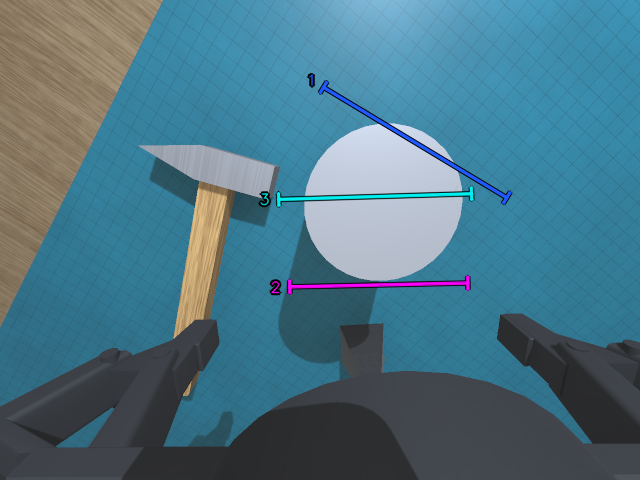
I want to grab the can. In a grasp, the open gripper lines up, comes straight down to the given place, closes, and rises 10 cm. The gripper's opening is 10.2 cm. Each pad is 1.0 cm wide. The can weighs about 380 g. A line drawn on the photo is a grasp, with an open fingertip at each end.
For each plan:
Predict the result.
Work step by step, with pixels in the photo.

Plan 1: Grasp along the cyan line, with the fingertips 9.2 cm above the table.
Open fingertips: (278, 199) and (471, 193)
Way in: clear.
The fingers overlap it by 1.8 cm from their tips.
Width at the pads: 7.3 cm
Once gripped, the pads press on it head-on.
Weight: about 380 g
Center of mass: (365, 196), 0.3 cm horizontally from the middle of where it's gripped
The pads can hold that.
Answer: It's held firmly, and lifts cleanly.
